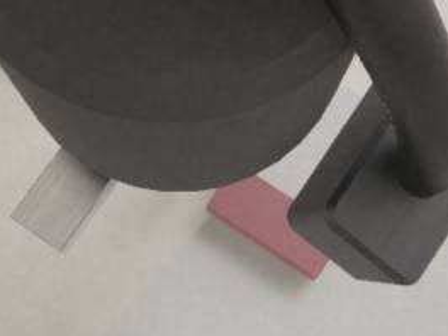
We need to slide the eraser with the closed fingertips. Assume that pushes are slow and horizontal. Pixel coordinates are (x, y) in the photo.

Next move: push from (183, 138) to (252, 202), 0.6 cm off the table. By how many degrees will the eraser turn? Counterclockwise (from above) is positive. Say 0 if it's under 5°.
0
